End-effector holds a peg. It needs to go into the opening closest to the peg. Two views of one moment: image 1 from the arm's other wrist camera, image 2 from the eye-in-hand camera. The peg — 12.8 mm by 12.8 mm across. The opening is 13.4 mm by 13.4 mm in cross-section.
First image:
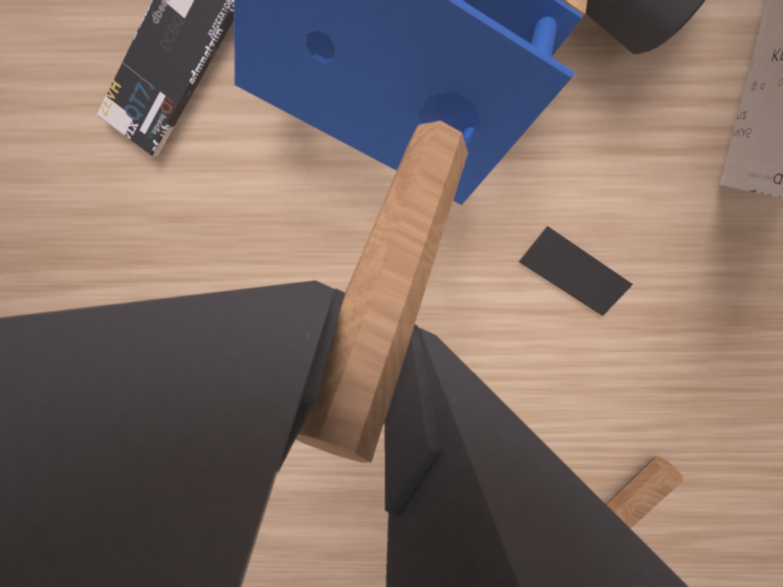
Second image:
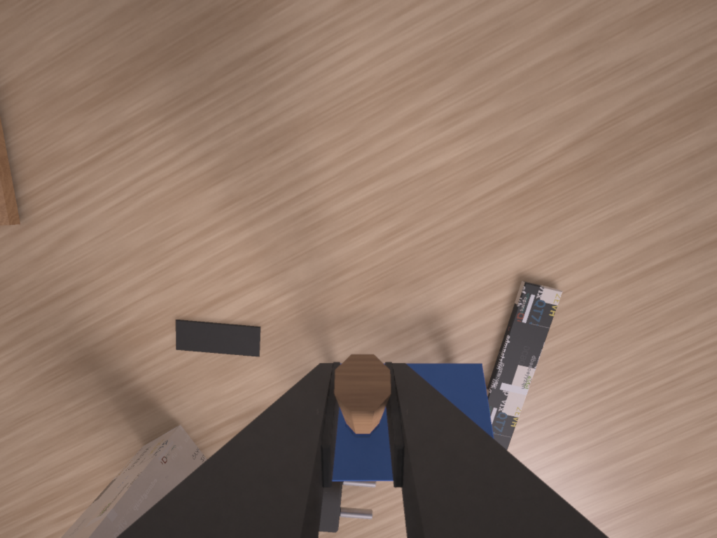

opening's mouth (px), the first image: (448, 120)
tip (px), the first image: (438, 147)
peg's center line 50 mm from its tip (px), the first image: (367, 339)
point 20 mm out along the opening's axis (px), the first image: (428, 177)
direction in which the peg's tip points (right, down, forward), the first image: [0.29, -0.83, 0.48]
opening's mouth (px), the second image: (362, 418)
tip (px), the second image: (362, 415)
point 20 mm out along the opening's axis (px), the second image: (362, 412)
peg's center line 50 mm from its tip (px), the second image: (362, 394)
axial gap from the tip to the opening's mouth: 10 mm
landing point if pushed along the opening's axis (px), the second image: (362, 418)
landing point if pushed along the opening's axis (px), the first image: (448, 120)
